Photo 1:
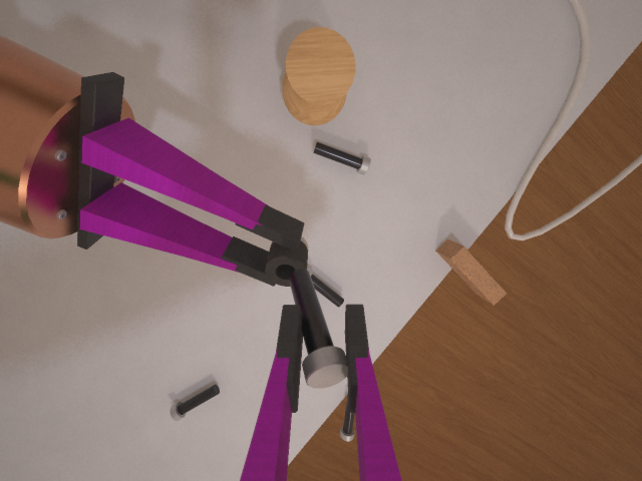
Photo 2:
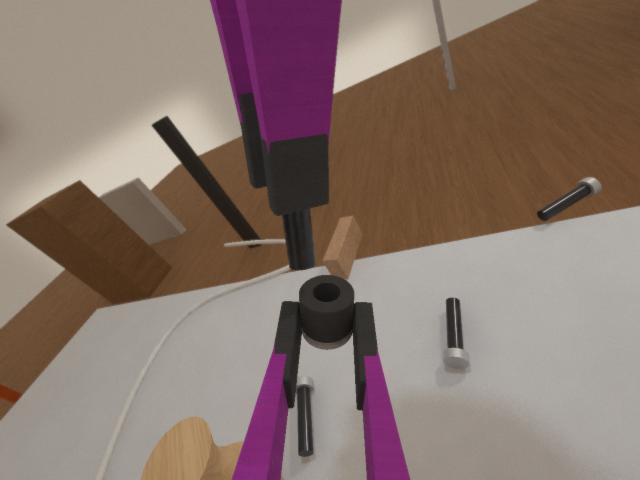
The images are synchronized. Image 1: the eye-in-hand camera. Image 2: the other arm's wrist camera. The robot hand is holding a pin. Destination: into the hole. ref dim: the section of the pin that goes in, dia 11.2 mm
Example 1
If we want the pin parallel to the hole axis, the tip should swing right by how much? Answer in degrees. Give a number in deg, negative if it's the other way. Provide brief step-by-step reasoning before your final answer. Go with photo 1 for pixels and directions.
Tip at (299, 276)
50 mm back along its center line: (325, 365)
If it were straight, that would be at (289, 367)
The difference has a component of 35.5 px right
At about 2.57 px/mm, that's 35.5 / 2.57 = 13.8 mm
Its back end leans asin(13.8 / 50) = 16° that way, so its tip points left
Answer: 16
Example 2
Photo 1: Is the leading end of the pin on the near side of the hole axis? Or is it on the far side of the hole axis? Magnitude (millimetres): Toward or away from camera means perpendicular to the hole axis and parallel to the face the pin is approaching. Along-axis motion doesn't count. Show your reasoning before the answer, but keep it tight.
Photo 1: tip at (299, 276), hole at (285, 272)
Photo 2: tip at (302, 264), hole at (326, 292)
Let g be the gap along the axis, d the offset away from photo 1's camera, and s the offset to the right in photo 1
s ≈ 7.5 mm
In photo 1 it looks 1.3 mm out along the axis: 0.69 g + 0.73 d - 0.02 s = 1.3
In photo 2 it looks -9.7 mm across the axis (right is positive): 0.96 d - 0.27 s = -9.7
Solving: g = 10.6 mm, d = -8.0 mm
Answer: near side, 8.0 mm
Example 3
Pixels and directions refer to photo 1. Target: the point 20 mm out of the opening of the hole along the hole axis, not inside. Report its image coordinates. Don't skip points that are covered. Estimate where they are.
(281, 299)
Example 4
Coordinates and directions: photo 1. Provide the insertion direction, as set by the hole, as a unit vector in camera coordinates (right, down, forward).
[0.01, -0.60, 0.80]
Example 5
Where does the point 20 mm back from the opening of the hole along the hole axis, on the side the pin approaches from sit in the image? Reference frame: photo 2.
(325, 252)
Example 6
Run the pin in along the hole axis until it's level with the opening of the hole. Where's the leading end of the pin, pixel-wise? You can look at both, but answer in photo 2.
(304, 284)
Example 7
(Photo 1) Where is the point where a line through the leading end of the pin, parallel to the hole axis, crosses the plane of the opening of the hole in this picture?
(300, 263)
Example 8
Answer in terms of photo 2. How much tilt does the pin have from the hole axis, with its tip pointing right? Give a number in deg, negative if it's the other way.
4
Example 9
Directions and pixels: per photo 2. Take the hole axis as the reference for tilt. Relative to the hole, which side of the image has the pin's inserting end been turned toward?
Right
